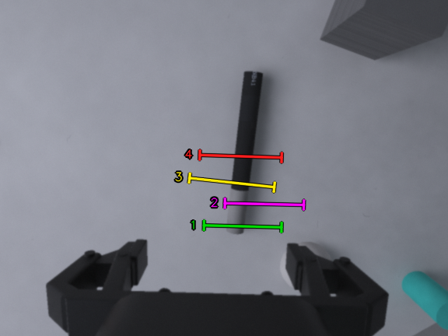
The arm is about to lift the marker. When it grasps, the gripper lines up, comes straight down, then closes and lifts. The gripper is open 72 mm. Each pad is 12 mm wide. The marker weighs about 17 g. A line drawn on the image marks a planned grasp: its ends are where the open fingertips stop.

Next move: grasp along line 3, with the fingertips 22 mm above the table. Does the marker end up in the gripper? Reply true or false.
false
